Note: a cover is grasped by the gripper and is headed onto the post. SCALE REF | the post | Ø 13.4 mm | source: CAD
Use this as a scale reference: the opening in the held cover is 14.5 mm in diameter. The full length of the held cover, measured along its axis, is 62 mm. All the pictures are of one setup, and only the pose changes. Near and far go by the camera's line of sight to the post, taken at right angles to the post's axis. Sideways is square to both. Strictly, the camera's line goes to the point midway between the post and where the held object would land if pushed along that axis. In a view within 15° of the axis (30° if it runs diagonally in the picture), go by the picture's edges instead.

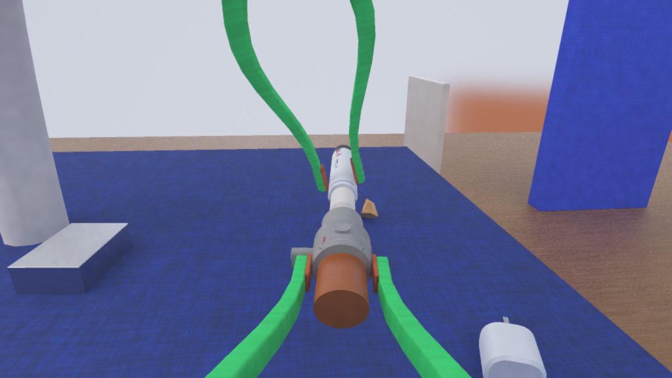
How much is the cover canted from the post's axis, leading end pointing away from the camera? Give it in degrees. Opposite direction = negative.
0
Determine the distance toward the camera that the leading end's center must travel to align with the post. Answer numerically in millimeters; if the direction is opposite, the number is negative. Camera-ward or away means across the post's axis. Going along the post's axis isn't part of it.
0.0
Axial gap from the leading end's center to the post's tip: 11.1 mm

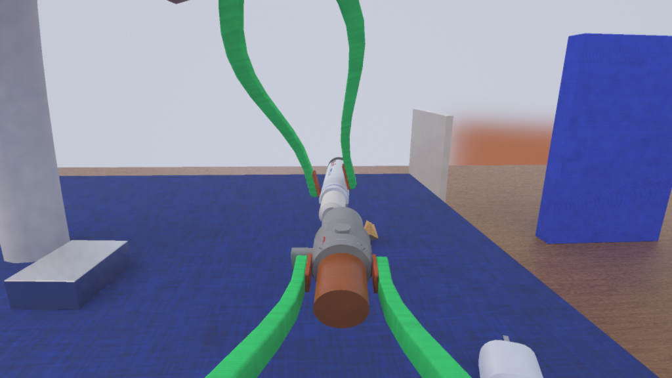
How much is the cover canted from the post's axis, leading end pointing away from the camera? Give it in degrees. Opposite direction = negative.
-5
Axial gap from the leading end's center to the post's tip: 11.1 mm

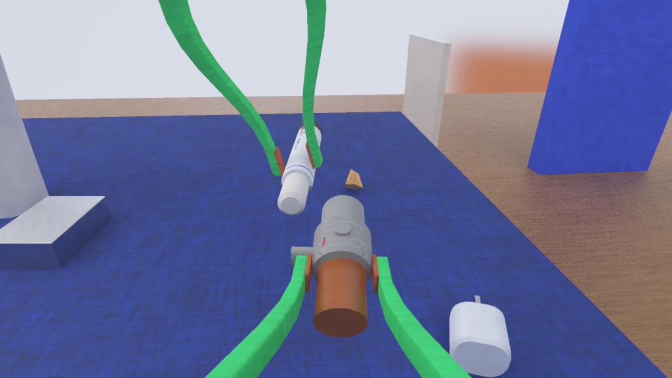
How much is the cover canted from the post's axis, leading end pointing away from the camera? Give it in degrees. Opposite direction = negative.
-7
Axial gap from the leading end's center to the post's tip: 3.3 mm

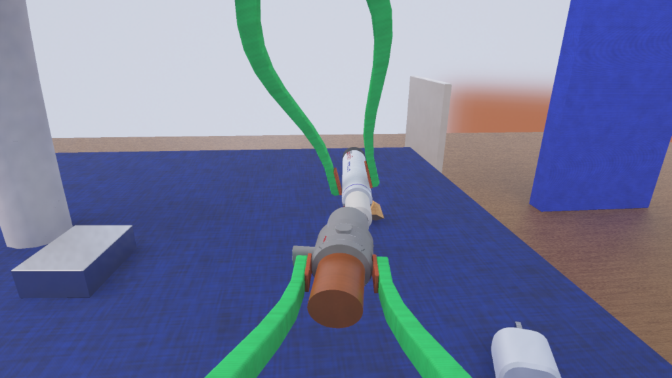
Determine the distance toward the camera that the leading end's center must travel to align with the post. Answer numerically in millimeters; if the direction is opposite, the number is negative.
-0.6
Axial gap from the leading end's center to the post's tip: 5.6 mm

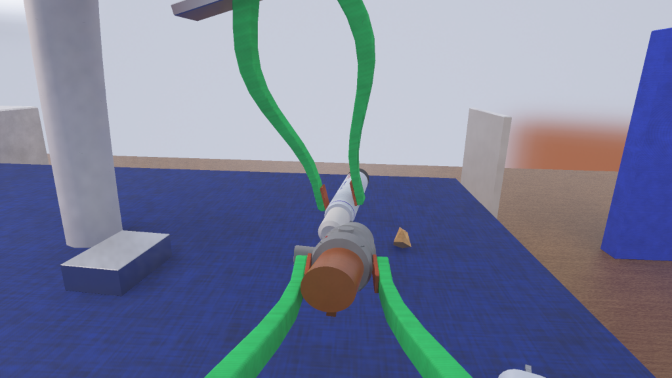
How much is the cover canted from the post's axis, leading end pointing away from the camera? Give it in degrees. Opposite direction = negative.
9
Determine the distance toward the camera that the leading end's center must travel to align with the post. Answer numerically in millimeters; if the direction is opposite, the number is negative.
-4.8
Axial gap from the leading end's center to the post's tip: 7.1 mm

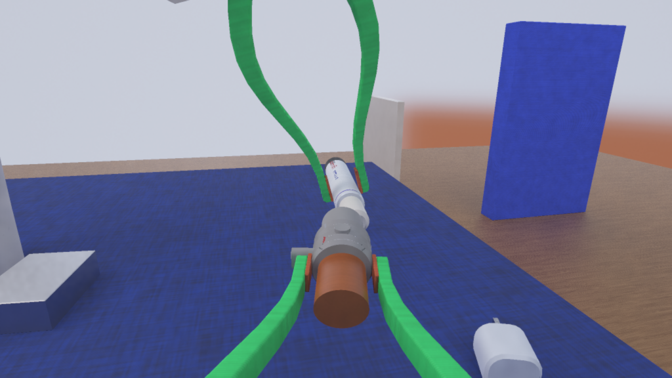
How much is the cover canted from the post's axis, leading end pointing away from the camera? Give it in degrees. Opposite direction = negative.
-1
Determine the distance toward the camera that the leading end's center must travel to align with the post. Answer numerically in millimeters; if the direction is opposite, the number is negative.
-6.2
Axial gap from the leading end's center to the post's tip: 10.2 mm

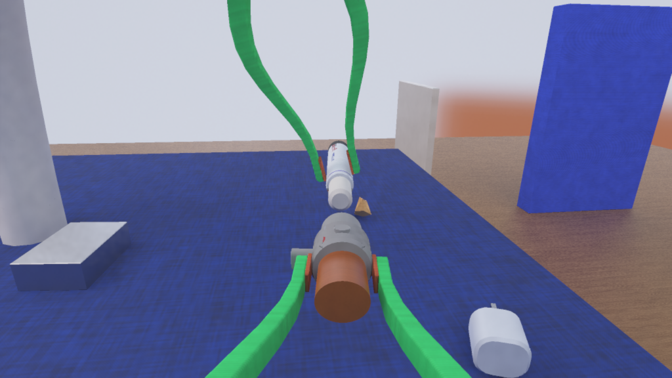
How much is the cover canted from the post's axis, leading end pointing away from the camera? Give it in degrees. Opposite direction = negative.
5
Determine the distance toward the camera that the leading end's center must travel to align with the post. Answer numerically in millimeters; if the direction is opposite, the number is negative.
4.4
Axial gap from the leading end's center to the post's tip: 28.4 mm

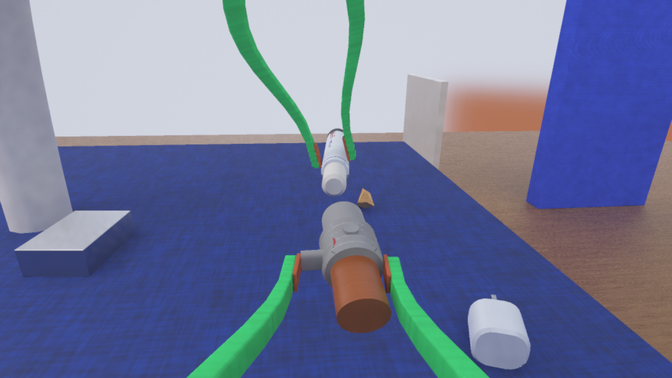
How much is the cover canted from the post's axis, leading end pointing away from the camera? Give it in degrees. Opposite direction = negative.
-6
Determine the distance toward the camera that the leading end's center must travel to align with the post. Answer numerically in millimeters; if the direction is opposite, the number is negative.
5.5
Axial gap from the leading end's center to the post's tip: 29.1 mm
